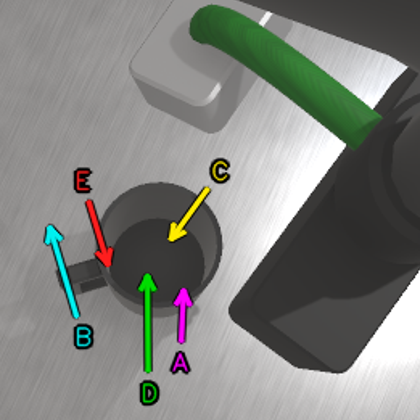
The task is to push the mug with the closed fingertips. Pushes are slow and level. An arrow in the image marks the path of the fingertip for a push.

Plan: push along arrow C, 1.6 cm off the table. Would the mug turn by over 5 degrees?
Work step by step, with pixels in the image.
The push goes from (207, 189) to (171, 238).
In the image, it goes mostly down.
The center of mass is at (149, 260). Projected to the push's height, it's at (149, 265).
The push's line passes through the center of mass.
Pushing down, through the center of mass, slides it with almost no turn.
Answer: No
